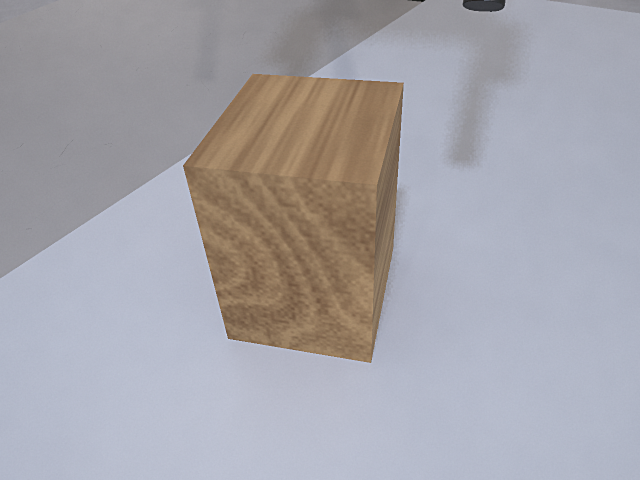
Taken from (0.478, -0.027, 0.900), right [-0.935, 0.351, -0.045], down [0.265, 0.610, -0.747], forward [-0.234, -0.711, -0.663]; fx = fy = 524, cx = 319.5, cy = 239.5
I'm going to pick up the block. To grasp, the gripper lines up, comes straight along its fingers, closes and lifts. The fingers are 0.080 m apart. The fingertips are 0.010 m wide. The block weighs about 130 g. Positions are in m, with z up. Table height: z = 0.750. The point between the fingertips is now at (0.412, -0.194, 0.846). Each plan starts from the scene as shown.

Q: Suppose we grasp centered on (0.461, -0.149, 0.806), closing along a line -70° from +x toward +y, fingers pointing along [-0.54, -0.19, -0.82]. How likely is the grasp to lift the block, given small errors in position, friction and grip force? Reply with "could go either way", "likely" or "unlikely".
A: unlikely

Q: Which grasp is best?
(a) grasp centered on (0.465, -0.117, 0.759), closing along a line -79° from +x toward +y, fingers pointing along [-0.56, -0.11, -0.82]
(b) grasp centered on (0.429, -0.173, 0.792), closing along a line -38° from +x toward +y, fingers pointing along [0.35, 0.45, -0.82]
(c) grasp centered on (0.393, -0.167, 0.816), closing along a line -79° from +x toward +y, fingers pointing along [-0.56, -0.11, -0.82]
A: (b)

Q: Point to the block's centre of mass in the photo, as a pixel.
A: (311, 217)

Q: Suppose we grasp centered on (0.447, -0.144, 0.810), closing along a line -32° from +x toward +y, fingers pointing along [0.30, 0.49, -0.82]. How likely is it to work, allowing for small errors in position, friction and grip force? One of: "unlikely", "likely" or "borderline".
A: likely

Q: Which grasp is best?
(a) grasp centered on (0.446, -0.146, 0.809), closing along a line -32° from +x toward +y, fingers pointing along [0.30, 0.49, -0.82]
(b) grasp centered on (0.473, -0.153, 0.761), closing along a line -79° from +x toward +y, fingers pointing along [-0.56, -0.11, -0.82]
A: (a)

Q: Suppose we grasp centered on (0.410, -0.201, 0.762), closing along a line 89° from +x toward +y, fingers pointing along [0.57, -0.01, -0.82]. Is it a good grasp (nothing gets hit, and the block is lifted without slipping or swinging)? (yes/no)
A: no

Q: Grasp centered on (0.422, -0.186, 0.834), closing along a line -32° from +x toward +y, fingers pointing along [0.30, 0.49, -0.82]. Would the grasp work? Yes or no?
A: No

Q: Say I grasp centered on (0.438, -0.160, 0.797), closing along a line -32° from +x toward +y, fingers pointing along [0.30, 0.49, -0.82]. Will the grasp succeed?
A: Yes.

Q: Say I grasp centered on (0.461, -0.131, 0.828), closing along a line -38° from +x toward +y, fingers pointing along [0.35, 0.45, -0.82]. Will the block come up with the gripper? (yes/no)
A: no
